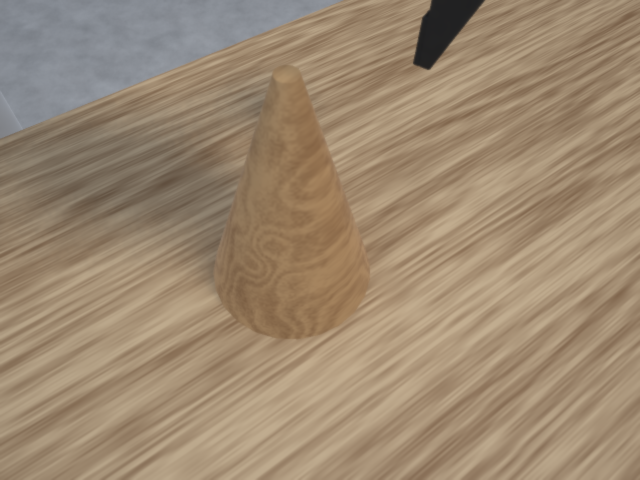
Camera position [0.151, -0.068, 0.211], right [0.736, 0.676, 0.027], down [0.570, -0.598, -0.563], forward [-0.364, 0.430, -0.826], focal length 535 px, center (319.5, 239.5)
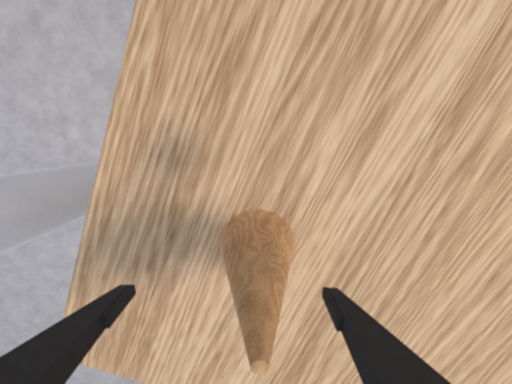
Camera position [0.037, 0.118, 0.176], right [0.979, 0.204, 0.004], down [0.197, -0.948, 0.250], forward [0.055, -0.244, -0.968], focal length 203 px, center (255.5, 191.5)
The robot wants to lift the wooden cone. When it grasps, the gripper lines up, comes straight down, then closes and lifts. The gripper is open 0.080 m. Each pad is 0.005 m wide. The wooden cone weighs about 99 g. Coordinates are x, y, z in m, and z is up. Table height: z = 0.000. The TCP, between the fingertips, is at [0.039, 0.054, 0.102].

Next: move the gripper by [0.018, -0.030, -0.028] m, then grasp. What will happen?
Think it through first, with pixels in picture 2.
Open fingertips: [190, 302] and [322, 304]
Their height above the table: 0.074 m
Way in: clear.
The fingers overlap it by 0.034 m from their tips.
Width at the pads: 0.027 m
Once gripped, the pads press on it about 15° from head-on.
Weight: about 99 g
Center of mass: [257, 263], 0.002 m horizontally from the middle of where it's gripped
The pads can hold that.
Answer: It's held firmly, and lifts cleanly.

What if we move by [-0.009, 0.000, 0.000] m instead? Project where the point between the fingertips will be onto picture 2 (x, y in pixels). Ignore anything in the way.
[208, 286]

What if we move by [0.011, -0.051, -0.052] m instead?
[240, 299]

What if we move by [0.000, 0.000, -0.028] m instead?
[235, 254]

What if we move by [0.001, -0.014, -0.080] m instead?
[239, 235]

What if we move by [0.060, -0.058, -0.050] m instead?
[302, 319]

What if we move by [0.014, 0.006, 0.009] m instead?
[264, 299]

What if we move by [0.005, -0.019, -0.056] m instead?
[240, 257]

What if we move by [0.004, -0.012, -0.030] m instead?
[238, 272]
